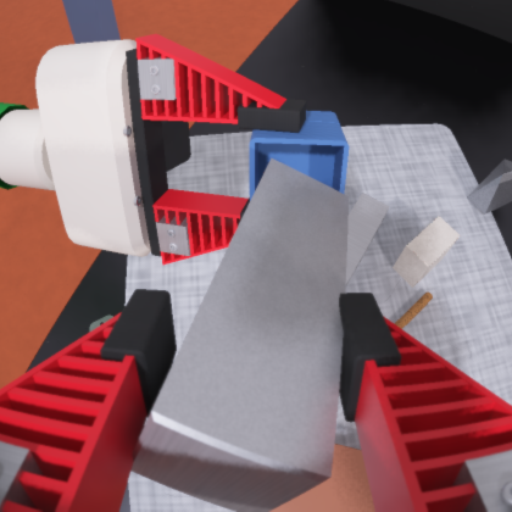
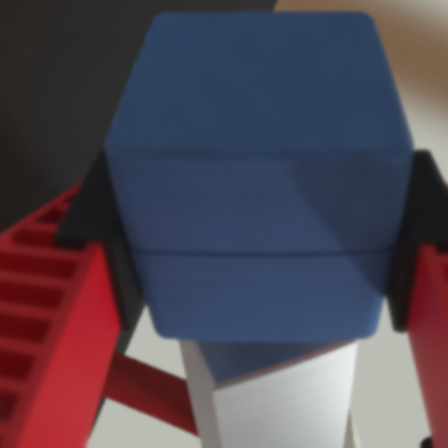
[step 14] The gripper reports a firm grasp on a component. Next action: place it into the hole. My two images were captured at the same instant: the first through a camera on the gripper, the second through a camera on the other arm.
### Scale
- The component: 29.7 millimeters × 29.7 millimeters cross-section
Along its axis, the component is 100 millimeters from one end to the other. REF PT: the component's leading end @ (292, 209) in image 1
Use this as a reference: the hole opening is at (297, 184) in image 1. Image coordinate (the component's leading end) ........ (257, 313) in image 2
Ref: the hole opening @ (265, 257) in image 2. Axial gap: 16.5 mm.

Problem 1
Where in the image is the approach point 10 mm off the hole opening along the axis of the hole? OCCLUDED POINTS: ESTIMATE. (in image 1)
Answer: (298, 196)
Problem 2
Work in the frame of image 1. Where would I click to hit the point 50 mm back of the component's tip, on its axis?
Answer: (266, 301)
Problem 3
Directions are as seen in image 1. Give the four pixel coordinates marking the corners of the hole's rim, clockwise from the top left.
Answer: (254, 142), (344, 145), (336, 222), (254, 220)
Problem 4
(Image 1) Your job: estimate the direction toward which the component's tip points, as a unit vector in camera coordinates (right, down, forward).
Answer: [0.16, -0.47, 0.87]
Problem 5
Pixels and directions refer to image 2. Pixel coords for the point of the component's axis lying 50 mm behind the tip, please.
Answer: (264, 432)
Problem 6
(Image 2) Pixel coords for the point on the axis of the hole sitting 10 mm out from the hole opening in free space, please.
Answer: (266, 287)
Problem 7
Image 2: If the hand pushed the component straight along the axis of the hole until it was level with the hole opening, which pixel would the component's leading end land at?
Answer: (254, 265)
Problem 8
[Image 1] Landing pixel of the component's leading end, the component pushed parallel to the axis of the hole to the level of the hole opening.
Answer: (291, 188)
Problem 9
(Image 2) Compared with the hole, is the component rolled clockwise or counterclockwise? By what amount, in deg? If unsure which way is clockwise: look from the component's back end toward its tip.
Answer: Clockwise, 23°
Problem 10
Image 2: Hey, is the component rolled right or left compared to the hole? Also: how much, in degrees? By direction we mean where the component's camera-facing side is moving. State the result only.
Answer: Right, 23°
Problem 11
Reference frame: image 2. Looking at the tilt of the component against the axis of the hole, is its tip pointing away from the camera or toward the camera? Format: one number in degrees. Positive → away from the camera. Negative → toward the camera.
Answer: 8
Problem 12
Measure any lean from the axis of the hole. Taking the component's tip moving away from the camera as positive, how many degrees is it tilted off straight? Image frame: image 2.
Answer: 8°
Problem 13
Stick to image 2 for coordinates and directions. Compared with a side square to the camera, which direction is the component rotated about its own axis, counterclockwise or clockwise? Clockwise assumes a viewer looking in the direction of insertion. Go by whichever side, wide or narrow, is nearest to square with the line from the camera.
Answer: Clockwise
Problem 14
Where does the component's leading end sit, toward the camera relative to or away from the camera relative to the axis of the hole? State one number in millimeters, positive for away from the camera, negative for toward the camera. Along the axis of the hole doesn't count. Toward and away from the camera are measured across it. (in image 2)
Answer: -2.1
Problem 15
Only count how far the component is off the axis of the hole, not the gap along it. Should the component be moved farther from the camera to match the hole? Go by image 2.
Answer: Yes
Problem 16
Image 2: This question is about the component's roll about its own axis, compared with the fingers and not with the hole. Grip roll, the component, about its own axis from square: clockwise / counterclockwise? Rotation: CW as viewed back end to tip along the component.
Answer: Clockwise
